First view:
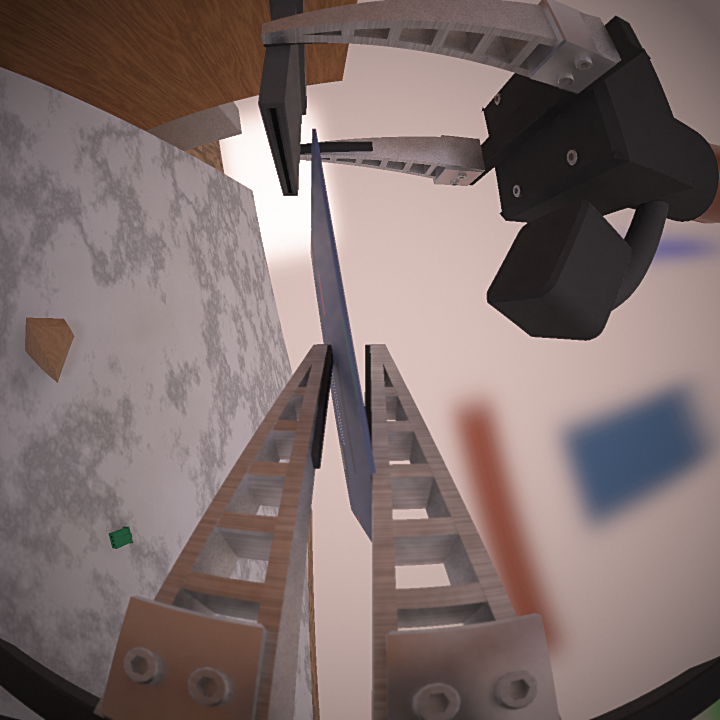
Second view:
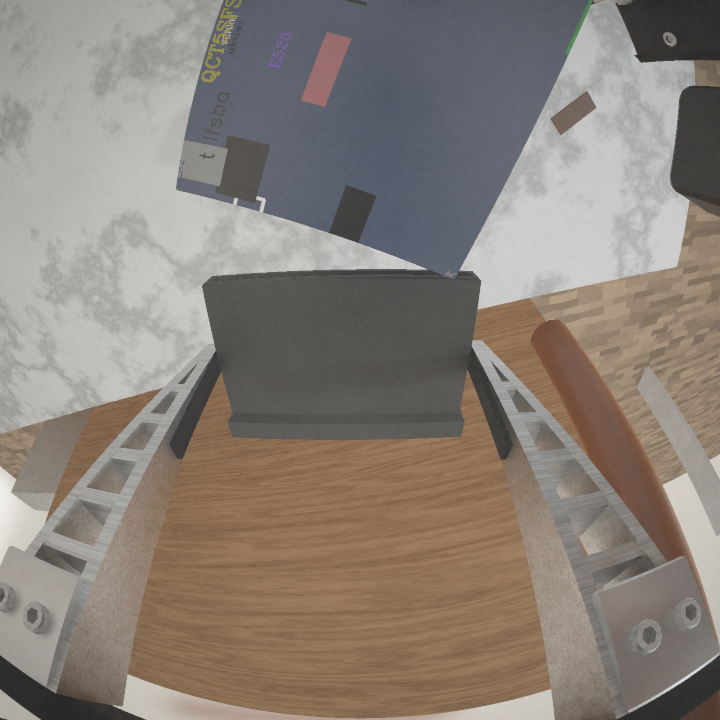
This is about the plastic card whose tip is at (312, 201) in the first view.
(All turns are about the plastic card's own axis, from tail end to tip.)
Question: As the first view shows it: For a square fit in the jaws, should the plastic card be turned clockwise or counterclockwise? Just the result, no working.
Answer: Counterclockwise
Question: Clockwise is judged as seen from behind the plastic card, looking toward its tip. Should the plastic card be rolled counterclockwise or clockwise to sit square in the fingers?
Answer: Counterclockwise
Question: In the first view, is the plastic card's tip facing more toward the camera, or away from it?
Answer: Away
